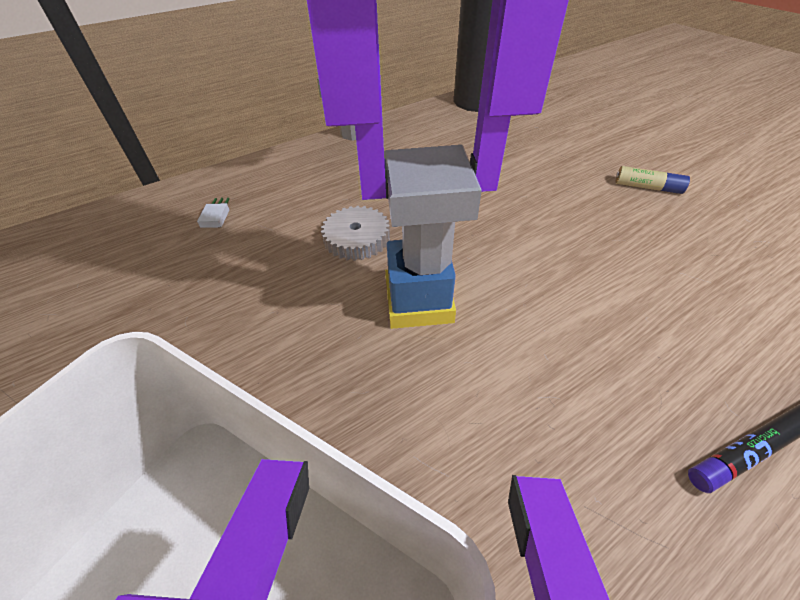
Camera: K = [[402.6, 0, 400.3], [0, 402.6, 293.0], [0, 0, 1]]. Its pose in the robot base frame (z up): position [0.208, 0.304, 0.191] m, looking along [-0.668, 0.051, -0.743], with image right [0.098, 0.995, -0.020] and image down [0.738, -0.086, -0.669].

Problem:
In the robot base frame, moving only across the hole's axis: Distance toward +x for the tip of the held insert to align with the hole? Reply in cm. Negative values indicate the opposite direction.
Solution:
0.0

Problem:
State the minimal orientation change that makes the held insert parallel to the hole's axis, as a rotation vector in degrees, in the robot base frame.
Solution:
[0, 0, 0]

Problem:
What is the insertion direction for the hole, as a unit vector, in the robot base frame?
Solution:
[0.00, 0.00, -1.00]

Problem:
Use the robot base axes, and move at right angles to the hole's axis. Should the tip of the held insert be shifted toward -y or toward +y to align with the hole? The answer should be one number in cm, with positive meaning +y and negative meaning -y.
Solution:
-0.4

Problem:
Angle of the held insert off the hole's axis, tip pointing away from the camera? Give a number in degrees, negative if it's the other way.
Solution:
0

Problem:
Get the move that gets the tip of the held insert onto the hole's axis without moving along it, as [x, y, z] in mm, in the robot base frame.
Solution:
[-0.1, -4.1, 0.0]

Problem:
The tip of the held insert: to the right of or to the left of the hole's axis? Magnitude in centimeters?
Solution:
0.4 cm right

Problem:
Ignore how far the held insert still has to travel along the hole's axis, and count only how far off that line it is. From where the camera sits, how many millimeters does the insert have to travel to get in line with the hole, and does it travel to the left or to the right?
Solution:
4 mm, to the left

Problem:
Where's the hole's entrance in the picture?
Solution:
(419, 258)

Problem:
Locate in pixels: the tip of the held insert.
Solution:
(426, 257)

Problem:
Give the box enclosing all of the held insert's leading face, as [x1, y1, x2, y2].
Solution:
[403, 242, 450, 274]

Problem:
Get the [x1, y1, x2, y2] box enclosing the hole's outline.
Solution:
[395, 242, 443, 275]

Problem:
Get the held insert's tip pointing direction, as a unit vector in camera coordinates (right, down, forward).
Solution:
[0.03, 0.67, 0.74]

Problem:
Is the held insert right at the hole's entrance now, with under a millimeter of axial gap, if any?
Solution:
yes

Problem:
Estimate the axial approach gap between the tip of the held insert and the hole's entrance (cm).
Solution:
0.0

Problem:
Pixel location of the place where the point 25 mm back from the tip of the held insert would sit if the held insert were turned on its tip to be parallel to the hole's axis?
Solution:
(428, 222)

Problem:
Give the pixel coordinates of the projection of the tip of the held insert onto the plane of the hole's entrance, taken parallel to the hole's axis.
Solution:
(426, 258)

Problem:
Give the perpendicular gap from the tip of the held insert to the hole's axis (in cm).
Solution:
0.4
